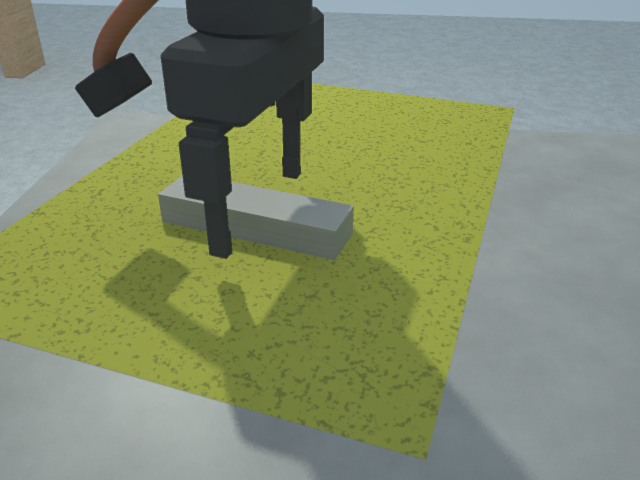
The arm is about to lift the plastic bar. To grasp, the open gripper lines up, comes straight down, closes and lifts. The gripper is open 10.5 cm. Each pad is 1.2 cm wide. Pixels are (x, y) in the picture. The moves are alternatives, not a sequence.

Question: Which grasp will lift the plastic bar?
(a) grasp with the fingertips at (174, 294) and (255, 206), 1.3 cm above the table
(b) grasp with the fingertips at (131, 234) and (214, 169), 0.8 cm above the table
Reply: (b)
